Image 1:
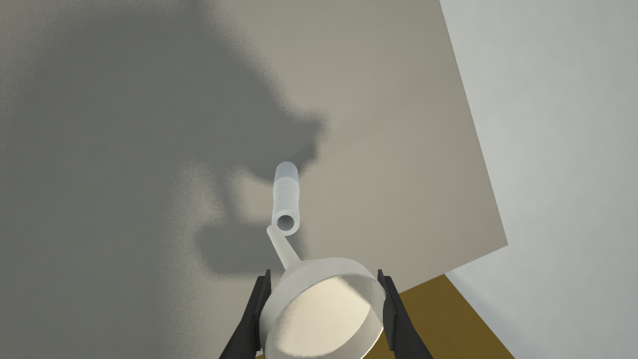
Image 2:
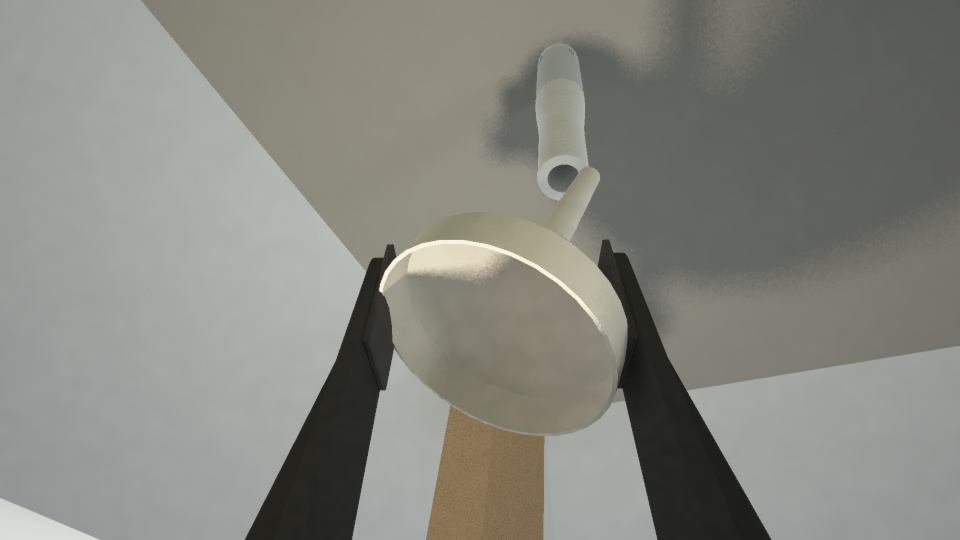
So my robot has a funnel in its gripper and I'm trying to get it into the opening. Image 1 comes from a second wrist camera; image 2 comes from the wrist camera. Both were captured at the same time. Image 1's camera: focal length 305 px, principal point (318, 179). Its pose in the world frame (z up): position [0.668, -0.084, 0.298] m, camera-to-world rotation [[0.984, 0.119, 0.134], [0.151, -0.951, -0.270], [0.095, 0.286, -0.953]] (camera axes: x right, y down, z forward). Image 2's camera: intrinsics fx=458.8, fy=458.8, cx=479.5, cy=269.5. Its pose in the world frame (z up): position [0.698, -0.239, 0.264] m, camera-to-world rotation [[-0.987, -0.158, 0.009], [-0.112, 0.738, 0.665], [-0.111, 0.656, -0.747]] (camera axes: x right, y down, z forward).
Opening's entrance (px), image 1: (285, 223)
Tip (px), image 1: (272, 229)
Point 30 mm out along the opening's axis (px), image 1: (285, 247)
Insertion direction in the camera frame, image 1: [-0.10, -0.29, 0.95]
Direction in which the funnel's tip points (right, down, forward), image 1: [-0.40, -0.32, 0.86]
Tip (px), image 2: (589, 177)
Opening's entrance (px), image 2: (563, 178)
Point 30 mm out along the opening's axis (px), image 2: (566, 231)
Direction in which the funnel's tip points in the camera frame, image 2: [0.42, -0.56, 0.72]
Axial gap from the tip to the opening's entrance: 3 mm
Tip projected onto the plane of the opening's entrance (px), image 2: (588, 172)
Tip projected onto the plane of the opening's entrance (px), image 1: (272, 227)
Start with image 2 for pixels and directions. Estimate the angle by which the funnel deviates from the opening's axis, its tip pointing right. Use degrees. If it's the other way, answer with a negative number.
+17
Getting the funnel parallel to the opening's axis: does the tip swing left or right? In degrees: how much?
Left, 17 degrees
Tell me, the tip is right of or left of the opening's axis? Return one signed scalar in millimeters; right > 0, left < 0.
+8
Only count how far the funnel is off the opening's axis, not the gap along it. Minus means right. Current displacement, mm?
-8 mm
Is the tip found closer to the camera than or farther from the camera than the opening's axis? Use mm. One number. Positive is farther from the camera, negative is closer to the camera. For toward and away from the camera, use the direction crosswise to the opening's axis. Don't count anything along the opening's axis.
-1
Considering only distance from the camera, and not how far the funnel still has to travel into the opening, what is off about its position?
It is too close to the camera
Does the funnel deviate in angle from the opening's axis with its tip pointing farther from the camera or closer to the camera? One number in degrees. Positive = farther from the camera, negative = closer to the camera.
+7
